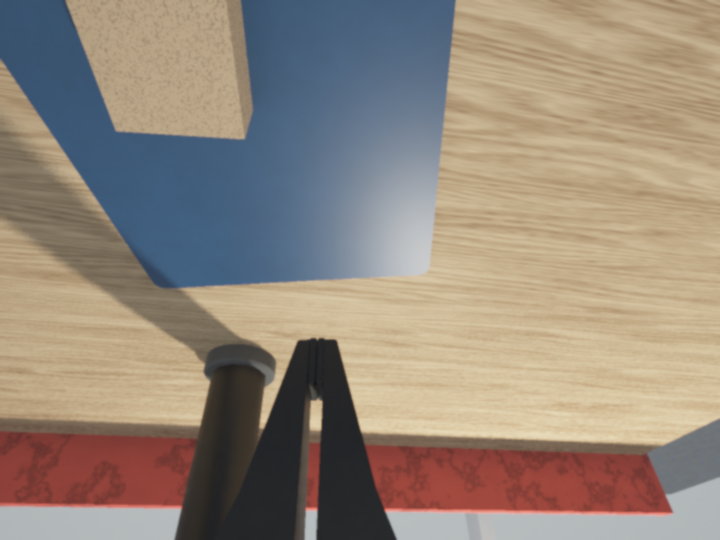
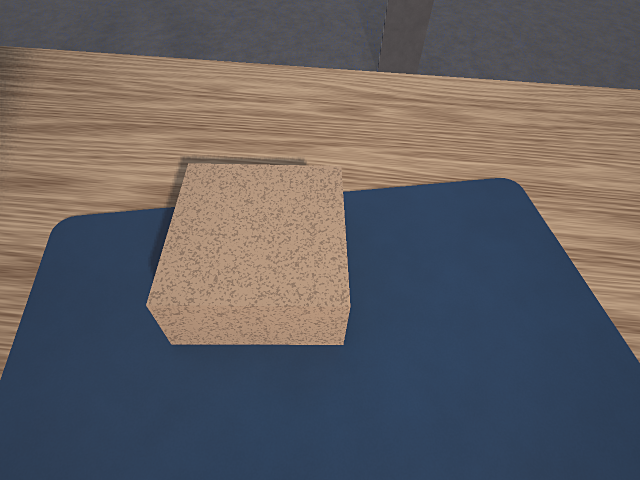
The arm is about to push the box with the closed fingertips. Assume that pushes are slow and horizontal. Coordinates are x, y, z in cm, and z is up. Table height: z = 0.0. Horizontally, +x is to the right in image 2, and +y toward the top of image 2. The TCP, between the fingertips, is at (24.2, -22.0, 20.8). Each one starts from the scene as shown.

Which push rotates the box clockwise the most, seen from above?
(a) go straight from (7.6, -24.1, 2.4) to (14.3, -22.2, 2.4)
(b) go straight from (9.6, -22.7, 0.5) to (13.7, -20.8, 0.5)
(b)
